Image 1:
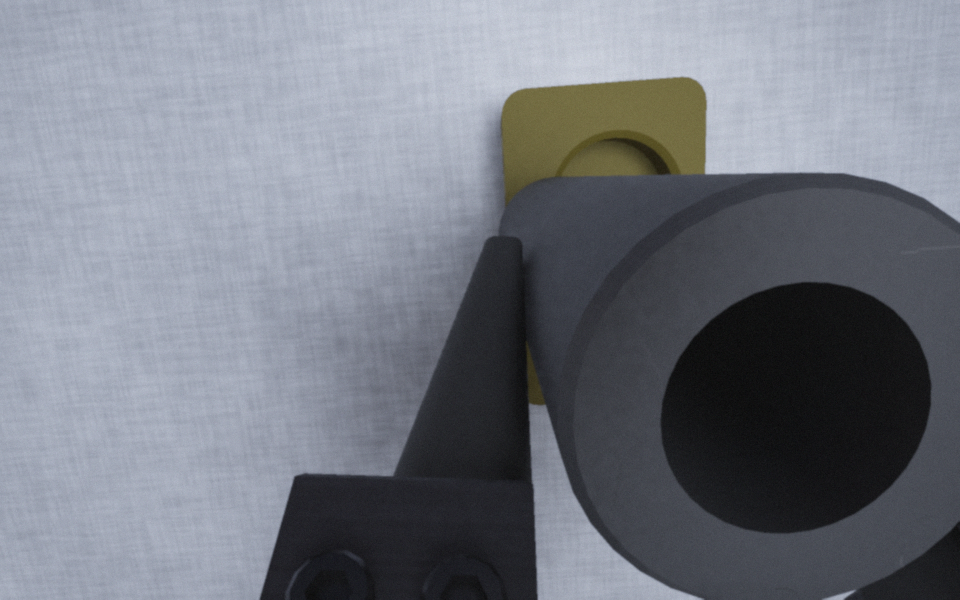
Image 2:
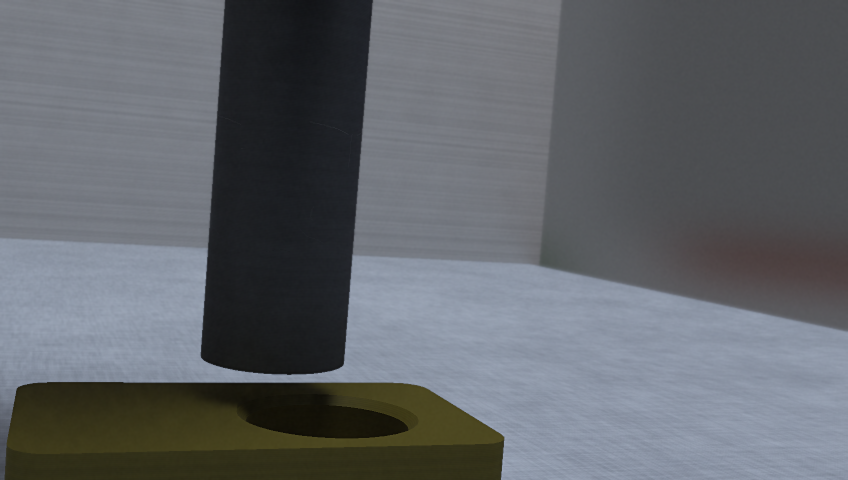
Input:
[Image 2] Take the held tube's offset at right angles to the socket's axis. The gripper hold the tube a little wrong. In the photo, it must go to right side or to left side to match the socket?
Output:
Right side

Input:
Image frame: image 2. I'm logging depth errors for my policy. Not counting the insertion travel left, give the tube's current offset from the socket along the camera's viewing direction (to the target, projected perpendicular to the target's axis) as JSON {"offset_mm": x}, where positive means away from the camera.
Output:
{"offset_mm": 16}
